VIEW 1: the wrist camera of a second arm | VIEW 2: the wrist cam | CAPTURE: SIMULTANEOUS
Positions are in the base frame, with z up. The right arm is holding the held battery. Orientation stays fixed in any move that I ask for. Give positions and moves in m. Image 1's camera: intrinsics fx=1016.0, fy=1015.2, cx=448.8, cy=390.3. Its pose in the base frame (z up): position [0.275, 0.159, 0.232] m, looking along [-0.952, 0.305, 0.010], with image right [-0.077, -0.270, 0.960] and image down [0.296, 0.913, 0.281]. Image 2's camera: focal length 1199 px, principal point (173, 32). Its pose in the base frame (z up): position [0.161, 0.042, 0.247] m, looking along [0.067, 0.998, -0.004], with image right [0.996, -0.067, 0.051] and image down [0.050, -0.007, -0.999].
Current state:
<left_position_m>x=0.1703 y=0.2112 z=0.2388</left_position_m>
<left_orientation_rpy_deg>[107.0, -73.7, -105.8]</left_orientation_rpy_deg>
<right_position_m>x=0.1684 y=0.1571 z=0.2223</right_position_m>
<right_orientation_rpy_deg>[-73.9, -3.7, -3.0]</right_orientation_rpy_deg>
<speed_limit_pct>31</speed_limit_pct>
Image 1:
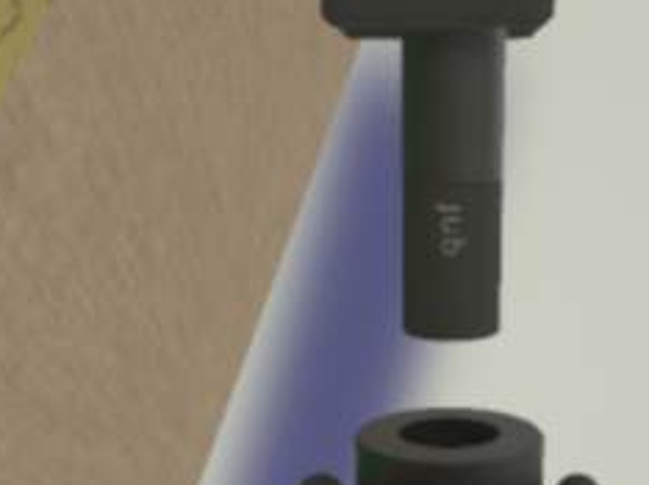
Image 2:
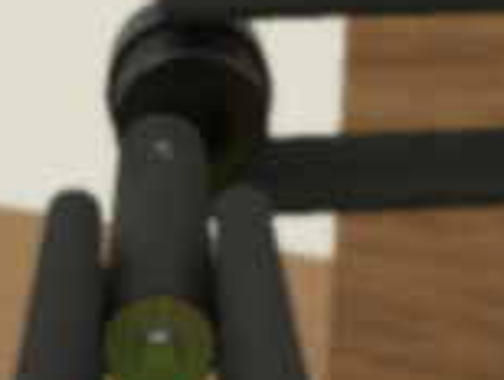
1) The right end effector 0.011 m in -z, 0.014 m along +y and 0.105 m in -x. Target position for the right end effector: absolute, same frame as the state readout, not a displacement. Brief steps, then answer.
Now at x=0.1684 y=0.1571 z=0.2223
Move by x=-0.1050 y=0.0140 z=-0.0110
x: 0.1684 - 0.1050 = 0.0634
y: 0.1571 + 0.0140 = 0.1711
z: 0.2223 - 0.0110 = 0.2113
Answer: x=0.0634 y=0.1711 z=0.2113
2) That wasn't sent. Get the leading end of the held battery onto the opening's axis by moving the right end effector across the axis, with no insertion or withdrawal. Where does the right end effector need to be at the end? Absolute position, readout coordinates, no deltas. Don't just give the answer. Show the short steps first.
Now at x=0.1684 y=0.1571 z=0.2223
Move by x=0.0039 y=-0.0002 z=0.0000
x: 0.1684 + 0.0039 = 0.1723
y: 0.1571 - 0.0002 = 0.1569
z: 0.2223 + 0.0000 = 0.2223
Answer: x=0.1723 y=0.1569 z=0.2223
